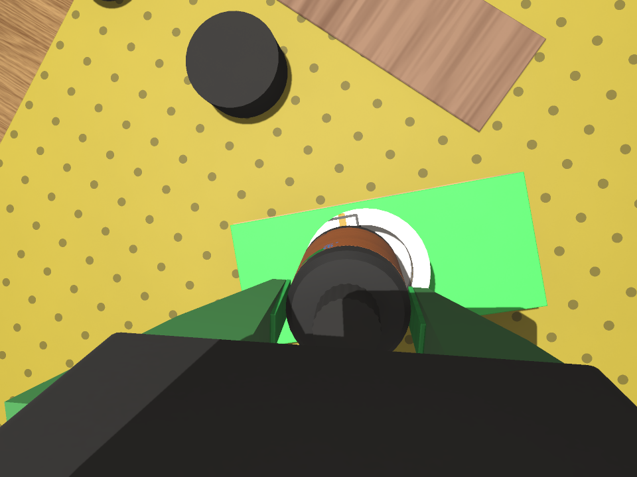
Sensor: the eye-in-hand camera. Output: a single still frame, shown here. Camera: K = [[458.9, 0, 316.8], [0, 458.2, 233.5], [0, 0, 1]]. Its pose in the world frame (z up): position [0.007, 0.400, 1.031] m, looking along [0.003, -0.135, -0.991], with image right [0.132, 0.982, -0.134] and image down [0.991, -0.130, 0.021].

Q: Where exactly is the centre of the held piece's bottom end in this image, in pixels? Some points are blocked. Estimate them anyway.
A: [349, 272]

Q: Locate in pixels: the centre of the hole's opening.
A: [365, 271]

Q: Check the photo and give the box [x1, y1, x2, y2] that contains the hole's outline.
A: [319, 224, 413, 318]

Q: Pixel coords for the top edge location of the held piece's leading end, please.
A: [349, 229]

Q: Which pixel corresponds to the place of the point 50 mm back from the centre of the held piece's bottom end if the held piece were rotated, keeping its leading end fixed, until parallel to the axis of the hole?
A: [337, 291]

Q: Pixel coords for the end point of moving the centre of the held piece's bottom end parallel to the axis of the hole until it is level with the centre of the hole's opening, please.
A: [351, 268]

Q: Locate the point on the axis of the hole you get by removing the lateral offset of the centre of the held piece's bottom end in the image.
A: [364, 275]

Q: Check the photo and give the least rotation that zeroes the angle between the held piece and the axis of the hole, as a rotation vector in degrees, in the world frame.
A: [1, -12, 0]

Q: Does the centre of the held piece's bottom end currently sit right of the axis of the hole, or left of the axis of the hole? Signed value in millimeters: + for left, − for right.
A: 5.6

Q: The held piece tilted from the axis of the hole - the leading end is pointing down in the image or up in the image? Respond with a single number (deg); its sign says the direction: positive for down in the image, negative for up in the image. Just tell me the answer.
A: -11

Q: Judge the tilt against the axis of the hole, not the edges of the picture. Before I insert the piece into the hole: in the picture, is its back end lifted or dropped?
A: Dropped

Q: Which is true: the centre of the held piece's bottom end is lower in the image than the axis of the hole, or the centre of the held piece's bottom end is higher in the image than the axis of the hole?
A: higher

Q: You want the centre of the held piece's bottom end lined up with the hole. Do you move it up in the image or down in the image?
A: down

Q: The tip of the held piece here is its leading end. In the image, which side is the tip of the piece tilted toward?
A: Left

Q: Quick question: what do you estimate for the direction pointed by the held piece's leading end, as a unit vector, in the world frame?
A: [-0.20, -0.02, -0.98]

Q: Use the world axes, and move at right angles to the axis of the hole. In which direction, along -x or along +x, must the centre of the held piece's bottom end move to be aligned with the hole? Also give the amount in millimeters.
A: +x, 1.9 mm
